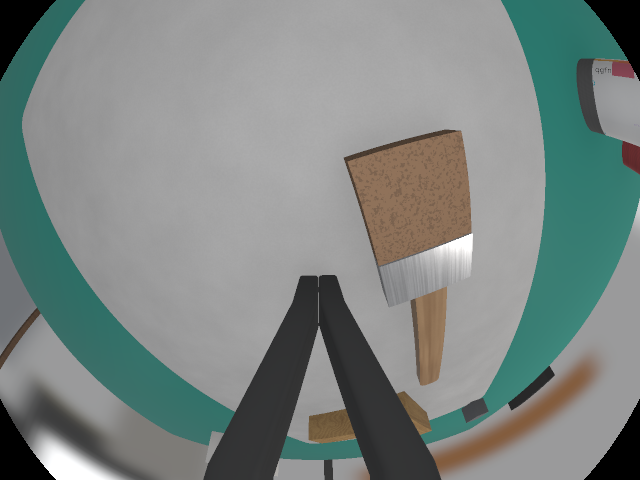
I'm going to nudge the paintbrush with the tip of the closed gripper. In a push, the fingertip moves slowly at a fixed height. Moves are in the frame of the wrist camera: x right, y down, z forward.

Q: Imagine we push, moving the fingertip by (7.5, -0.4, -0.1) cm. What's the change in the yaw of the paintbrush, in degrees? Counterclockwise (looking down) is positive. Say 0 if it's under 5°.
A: -22

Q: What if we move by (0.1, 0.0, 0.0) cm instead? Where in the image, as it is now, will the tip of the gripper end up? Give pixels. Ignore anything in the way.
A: (320, 290)
